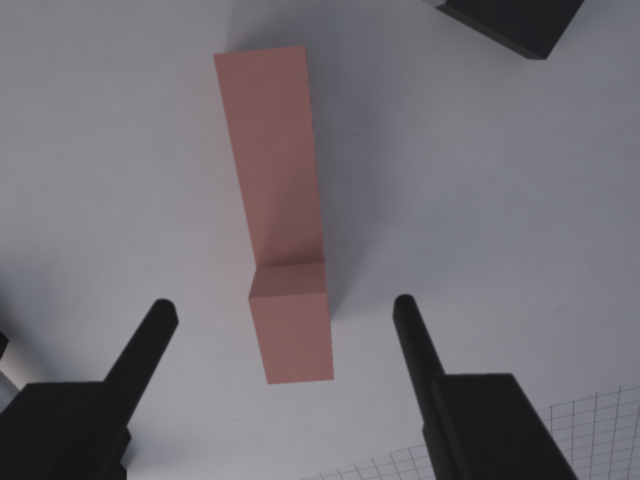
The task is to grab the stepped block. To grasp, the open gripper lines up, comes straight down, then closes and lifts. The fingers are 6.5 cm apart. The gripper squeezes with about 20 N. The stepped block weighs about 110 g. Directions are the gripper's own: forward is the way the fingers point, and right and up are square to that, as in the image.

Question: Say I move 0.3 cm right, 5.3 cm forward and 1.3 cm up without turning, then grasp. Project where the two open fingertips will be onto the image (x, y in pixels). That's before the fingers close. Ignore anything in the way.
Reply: (222, 204) and (375, 202)

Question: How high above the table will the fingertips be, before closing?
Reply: 2.1 cm

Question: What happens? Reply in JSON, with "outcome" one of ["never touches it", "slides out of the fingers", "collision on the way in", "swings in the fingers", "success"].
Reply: {"outcome": "never touches it"}
